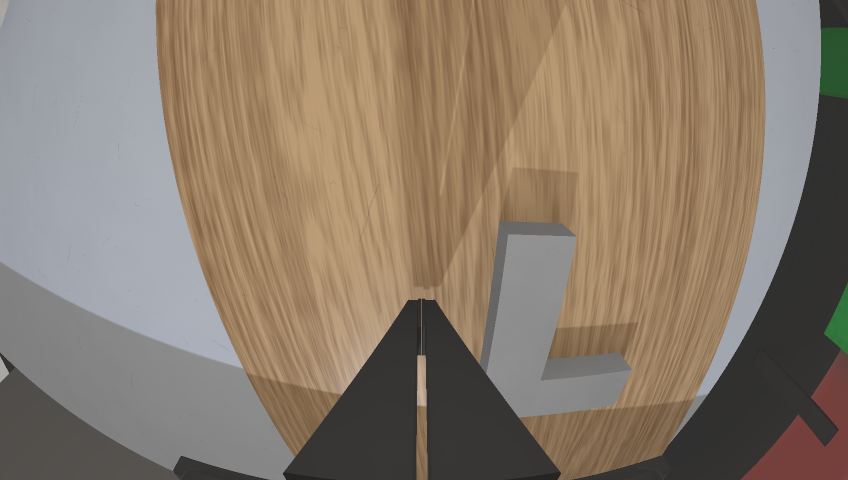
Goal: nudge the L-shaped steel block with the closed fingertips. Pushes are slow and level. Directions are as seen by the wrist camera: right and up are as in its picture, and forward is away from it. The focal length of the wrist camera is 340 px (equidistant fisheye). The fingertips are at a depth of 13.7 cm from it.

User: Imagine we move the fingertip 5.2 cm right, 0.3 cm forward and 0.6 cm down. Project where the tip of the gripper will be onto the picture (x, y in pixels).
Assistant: (541, 322)

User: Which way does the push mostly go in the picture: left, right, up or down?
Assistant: right

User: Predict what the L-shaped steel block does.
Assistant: It slides, and turns clockwise by about 15° (seen from above).
